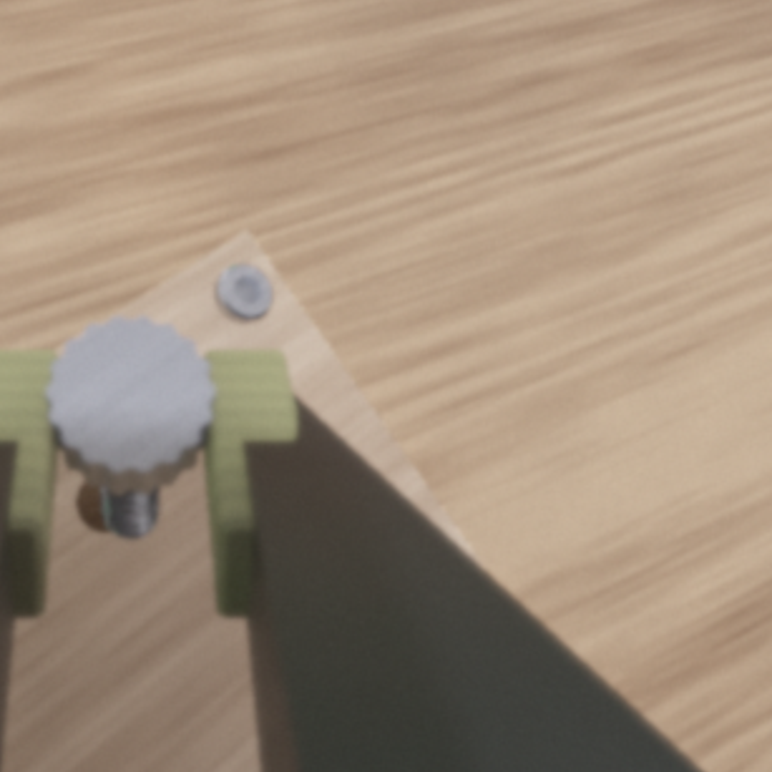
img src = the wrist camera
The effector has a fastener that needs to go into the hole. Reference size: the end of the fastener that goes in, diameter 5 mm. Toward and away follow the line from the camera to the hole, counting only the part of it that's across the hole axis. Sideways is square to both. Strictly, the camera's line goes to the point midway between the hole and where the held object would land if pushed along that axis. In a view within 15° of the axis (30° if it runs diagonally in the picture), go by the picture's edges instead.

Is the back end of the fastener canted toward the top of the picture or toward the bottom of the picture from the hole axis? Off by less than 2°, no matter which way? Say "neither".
up
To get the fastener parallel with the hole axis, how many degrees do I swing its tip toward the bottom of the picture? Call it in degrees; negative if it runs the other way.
-17
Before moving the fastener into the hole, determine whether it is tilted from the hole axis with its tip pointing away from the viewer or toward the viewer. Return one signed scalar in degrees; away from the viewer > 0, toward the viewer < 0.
11
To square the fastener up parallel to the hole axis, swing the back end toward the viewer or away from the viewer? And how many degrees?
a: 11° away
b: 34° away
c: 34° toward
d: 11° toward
a
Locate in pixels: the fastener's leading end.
[130, 513]
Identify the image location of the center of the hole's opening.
[103, 503]
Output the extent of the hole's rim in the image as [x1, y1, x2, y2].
[75, 473, 131, 533]
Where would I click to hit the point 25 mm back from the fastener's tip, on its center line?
[130, 395]
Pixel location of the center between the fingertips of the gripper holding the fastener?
[130, 390]
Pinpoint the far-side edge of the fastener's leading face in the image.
[153, 498]
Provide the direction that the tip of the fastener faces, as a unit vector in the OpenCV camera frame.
[0.00, 0.56, 0.83]
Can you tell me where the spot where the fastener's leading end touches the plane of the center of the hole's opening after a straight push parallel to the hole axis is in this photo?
[107, 525]
